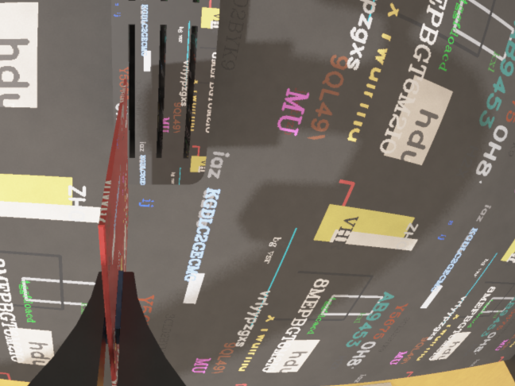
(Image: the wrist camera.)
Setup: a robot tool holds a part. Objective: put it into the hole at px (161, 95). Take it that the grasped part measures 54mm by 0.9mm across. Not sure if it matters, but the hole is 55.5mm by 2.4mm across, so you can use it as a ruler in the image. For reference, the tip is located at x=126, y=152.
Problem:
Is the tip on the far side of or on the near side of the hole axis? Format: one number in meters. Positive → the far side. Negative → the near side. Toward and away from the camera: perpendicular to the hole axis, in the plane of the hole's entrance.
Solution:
0.0145

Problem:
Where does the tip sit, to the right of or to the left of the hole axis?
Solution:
Left

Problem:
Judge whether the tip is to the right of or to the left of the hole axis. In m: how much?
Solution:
Left, 0.0142 m

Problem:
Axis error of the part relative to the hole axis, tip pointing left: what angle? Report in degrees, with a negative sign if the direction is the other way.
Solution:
-1

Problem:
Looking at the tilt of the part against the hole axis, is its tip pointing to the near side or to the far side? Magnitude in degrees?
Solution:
Far side, 3°

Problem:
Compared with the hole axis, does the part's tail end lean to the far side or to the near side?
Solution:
Near side
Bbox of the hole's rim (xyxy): [156, 24, 166, 158]
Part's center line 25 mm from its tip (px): x=123, y=185
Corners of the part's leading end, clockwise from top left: x=124, y=82, x=127, y=82, x=128, y=212, x=126, y=212
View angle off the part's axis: 24°
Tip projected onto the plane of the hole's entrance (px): x=127, y=131
